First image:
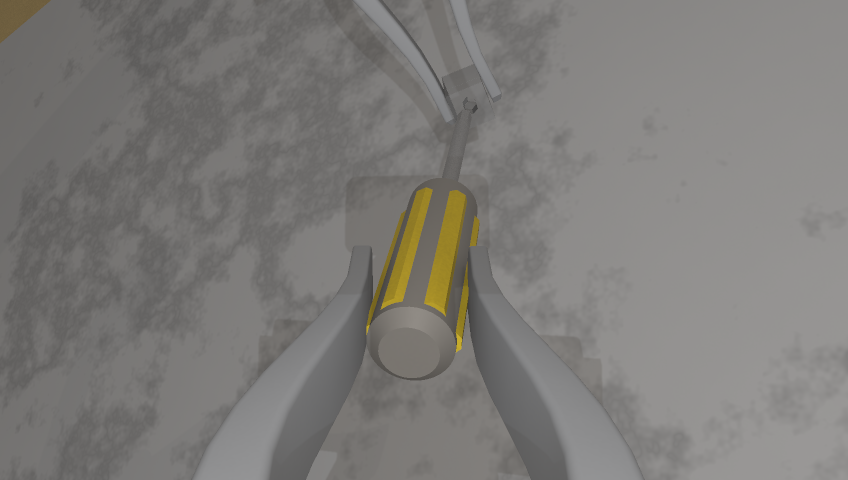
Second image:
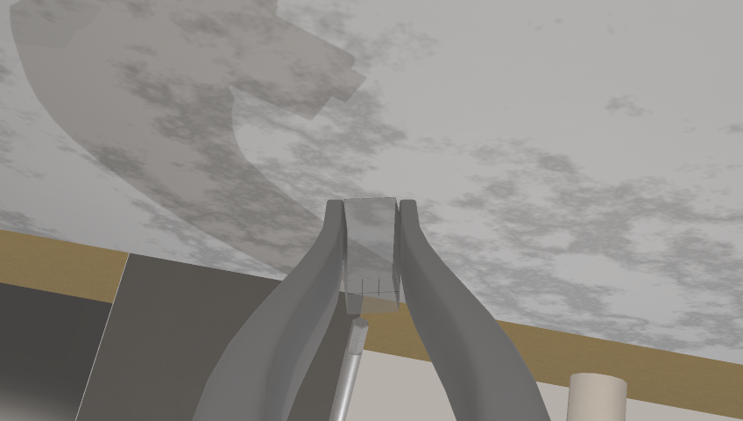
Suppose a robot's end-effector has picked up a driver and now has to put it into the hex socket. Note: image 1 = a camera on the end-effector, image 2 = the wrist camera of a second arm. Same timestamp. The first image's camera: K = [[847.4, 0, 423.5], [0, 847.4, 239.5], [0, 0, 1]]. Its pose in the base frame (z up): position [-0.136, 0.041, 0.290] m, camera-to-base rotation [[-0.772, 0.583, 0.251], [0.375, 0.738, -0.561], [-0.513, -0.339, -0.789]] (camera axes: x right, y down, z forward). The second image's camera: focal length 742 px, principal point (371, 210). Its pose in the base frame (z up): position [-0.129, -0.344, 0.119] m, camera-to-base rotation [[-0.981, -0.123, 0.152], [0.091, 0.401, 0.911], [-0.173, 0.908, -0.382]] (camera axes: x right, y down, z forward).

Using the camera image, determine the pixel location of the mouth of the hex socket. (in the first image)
(470, 107)
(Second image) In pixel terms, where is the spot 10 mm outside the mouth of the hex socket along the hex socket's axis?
(369, 323)
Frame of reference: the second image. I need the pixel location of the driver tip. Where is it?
(360, 322)
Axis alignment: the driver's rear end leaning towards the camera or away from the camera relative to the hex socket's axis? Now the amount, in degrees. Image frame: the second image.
towards, 1°
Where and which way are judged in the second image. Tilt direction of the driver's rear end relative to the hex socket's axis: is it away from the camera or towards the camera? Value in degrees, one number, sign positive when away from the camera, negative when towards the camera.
-1
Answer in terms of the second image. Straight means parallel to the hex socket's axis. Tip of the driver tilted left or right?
Right
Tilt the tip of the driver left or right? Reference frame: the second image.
Left
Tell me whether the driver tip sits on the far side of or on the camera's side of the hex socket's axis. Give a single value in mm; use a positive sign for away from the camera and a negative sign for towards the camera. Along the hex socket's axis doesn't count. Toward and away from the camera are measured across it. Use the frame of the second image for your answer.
-1.1
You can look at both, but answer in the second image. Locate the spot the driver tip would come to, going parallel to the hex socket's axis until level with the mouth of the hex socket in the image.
(361, 298)
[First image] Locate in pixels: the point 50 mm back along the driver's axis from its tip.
(450, 177)
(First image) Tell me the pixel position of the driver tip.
(465, 115)
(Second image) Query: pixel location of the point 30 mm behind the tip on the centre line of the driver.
(342, 398)
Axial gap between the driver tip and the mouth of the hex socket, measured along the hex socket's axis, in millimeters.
8.6 mm
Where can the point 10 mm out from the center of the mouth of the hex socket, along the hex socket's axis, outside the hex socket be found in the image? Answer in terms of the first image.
(473, 116)
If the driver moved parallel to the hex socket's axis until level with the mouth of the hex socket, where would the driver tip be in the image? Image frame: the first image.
(463, 108)
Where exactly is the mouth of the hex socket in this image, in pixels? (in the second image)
(370, 295)
